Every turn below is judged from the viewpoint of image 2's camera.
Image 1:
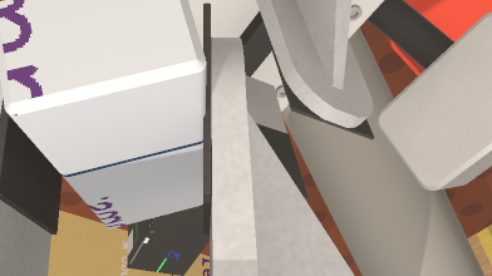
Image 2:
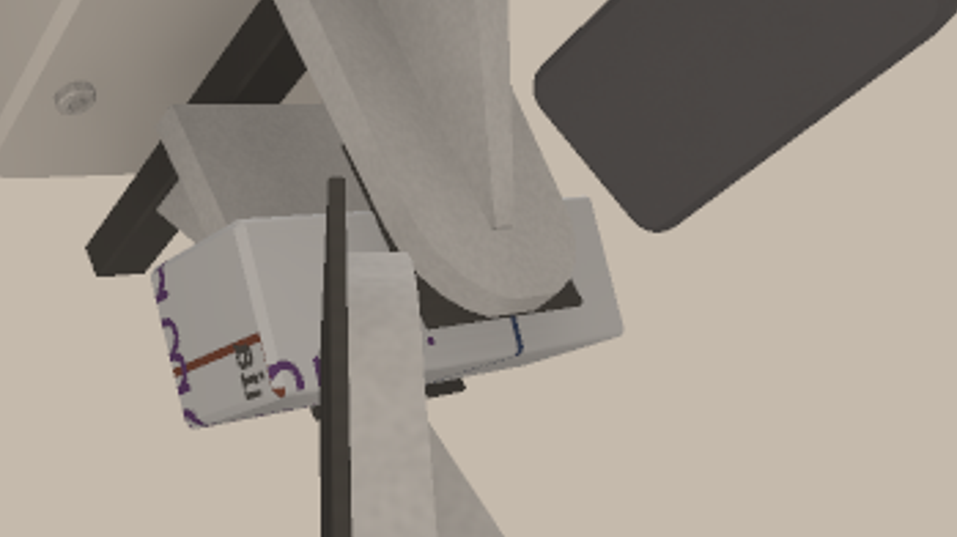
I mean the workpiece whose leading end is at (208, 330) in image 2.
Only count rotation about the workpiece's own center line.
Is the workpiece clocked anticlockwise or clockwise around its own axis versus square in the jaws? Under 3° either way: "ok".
clockwise

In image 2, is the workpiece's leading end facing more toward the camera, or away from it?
toward

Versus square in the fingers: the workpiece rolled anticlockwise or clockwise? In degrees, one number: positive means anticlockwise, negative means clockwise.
-15
